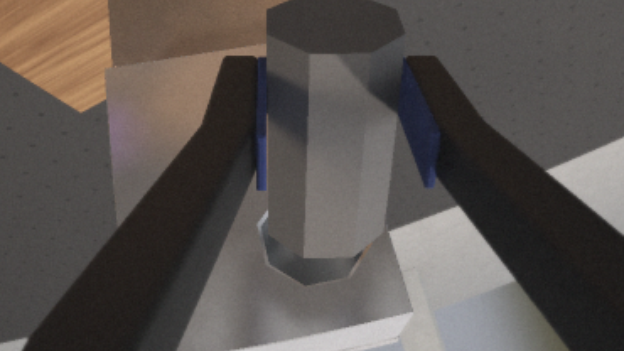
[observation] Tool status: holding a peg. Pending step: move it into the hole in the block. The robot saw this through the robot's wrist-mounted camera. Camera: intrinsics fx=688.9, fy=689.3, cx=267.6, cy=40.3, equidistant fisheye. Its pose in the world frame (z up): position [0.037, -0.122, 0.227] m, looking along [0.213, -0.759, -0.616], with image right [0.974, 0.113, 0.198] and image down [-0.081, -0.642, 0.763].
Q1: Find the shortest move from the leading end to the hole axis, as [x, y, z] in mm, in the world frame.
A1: [0.2, 0.0, -5.4]
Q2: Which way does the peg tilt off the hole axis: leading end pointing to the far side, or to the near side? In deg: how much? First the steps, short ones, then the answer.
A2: If it were straight, the peg would be seen about 25° from end-on
It's seen about 48° from end-on
Its rear end leans 48 - 25 = 23° to the far side, so its leading end points to the near side
=> near side, 23 degrees
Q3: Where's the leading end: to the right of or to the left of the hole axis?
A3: right
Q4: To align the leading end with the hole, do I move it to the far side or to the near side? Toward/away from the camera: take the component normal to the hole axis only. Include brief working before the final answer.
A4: Leading end at (324, 218), hole at (314, 234)
Gap along the axis ≈ 22.9 mm
Pushed straight in, it lands at (318, 251)
Its miss has a component of 16.9 px to the near side
Scale that way ≈ 3.32 px/mm
Offset = 16.9 / 3.32 = 5.1 mm
=> far side
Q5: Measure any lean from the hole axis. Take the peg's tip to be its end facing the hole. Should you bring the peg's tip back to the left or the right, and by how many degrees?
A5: The left, 5°
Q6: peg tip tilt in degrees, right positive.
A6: 5
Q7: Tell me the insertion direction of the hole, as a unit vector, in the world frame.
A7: [0.11, -0.99, 0.00]
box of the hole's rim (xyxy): [262, 187, 366, 283]
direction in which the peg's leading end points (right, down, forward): [0.01, 0.89, 0.46]
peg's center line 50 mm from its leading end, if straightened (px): (344, 105)
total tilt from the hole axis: 24 degrees
